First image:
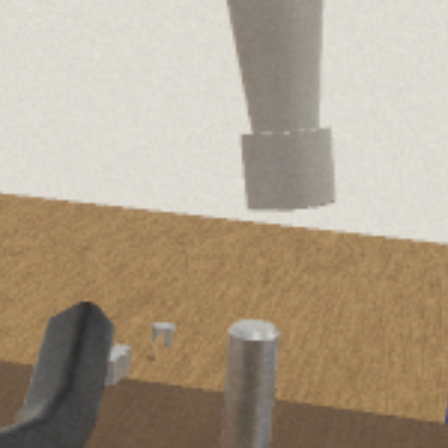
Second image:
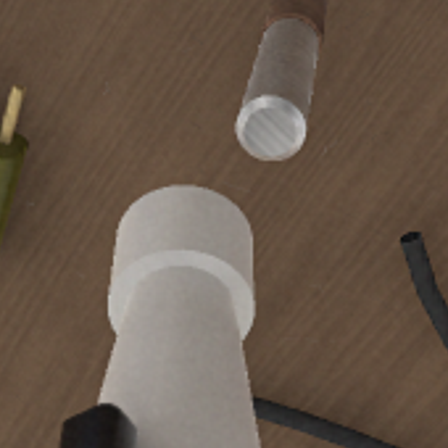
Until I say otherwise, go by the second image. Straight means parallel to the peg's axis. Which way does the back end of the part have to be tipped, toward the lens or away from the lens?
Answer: Toward the lens

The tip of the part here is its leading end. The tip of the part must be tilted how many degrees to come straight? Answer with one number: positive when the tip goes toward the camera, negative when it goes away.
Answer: -7°

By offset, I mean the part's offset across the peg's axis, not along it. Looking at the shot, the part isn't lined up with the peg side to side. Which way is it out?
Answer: Left

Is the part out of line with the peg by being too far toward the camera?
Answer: No

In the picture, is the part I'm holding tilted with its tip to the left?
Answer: Yes

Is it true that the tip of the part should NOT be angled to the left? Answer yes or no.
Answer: yes
